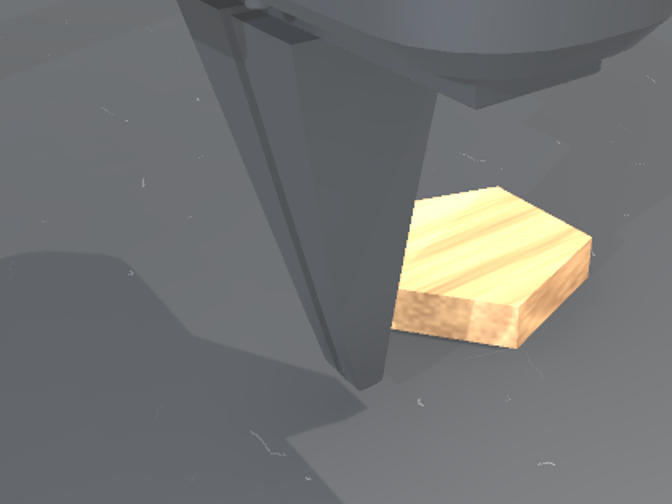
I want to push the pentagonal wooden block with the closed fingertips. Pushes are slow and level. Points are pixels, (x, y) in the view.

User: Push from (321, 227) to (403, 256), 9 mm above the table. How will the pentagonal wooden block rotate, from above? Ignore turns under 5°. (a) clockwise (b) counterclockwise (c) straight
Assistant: b
